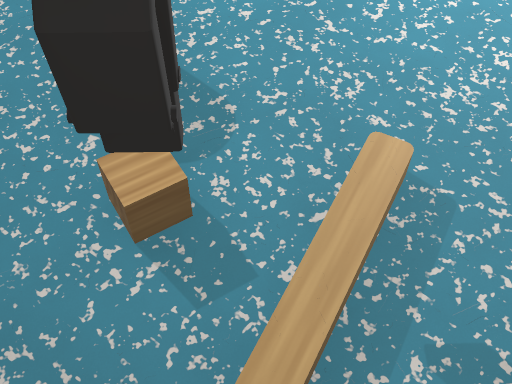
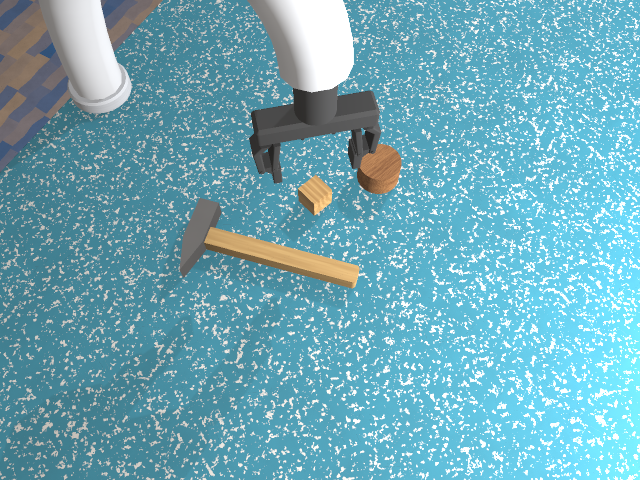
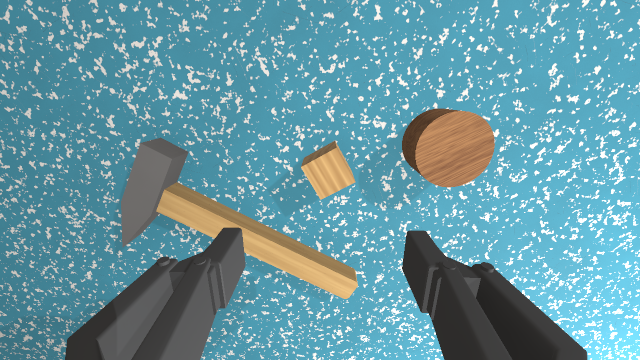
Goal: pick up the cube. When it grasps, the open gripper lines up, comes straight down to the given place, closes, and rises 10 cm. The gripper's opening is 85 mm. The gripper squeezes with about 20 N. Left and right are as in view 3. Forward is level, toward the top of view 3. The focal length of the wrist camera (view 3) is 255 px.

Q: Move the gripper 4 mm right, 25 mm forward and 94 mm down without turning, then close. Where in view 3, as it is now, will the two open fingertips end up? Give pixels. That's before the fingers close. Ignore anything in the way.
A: (279, 159) and (379, 161)

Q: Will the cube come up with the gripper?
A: Yes

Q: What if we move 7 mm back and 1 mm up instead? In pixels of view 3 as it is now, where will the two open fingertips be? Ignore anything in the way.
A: (244, 260) and (403, 263)

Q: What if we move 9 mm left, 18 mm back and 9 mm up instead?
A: (225, 286) and (388, 289)

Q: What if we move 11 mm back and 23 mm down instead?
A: (256, 241) and (391, 243)
